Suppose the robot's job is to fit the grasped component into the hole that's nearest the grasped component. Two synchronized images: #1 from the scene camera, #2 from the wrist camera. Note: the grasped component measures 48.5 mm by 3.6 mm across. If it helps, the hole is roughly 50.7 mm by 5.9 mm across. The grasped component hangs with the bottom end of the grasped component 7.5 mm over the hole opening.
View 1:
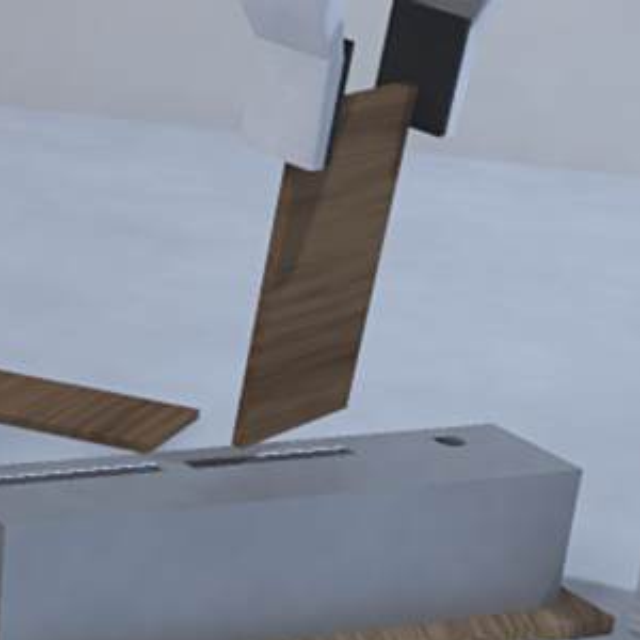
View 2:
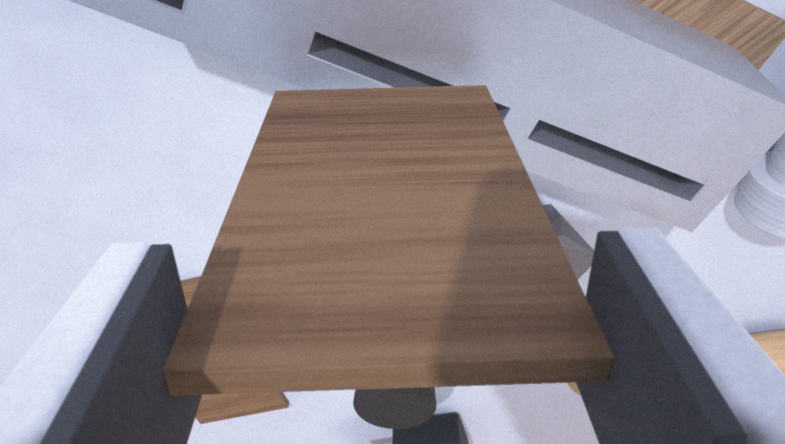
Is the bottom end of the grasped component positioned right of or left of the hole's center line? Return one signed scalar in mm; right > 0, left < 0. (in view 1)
4

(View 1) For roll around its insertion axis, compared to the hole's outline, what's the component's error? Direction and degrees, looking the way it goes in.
Counterclockwise 23°

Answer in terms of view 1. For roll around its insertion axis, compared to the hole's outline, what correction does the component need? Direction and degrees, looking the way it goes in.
Clockwise 23°

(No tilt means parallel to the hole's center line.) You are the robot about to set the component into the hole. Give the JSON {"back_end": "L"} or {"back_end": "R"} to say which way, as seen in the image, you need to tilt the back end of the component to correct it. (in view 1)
{"back_end": "L"}

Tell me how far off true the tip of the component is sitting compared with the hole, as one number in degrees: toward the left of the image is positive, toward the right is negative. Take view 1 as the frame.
4°

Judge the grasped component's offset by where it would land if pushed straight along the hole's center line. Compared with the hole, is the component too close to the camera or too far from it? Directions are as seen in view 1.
Too far

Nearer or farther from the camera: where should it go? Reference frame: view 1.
nearer

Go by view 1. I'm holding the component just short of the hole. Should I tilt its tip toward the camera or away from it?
Toward the camera.

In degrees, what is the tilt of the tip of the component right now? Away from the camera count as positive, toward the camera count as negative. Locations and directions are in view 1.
+6°
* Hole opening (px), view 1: (270, 457)
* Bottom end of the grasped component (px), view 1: (290, 426)
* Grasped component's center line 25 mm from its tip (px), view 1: (308, 339)
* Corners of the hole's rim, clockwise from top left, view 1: (182, 461), (343, 447), (355, 453), (193, 468)
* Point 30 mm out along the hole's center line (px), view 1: (283, 348)
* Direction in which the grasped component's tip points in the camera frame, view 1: [-0.12, 0.83, 0.55]
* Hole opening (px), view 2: (411, 82)
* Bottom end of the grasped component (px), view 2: (381, 95)
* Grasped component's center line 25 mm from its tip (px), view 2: (382, 138)
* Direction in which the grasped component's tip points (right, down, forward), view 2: [-0.03, -0.52, 0.85]
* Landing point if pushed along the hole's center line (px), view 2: (382, 81)
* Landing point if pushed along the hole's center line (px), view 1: (286, 452)
